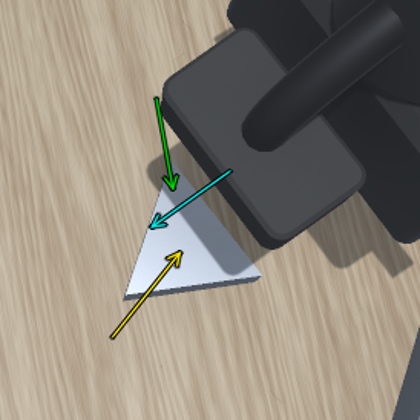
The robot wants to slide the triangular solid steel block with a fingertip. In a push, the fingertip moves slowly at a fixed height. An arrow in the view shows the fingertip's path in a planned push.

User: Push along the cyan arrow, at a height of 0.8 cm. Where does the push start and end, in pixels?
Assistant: From [230, 171] to [151, 226]

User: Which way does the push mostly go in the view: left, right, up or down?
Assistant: left

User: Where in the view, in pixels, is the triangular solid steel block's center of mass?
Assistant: [183, 246]

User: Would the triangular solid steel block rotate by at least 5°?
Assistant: Yes.
